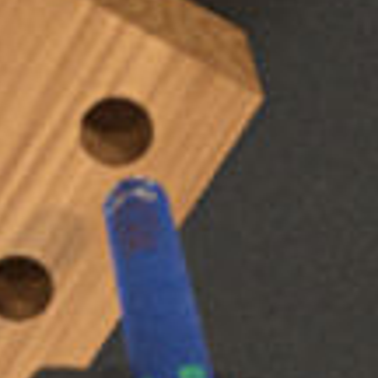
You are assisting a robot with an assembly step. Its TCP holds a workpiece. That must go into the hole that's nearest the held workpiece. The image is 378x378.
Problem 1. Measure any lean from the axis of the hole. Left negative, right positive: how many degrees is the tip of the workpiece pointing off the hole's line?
-2°

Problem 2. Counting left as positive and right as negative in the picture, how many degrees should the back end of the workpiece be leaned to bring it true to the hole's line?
2°

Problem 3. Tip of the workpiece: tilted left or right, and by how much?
Left by 2°

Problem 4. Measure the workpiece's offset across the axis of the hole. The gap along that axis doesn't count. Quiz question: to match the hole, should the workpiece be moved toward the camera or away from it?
Toward it

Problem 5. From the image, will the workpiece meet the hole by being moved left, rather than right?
Yes

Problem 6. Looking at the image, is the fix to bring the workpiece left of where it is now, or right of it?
The fix is to bring it left.
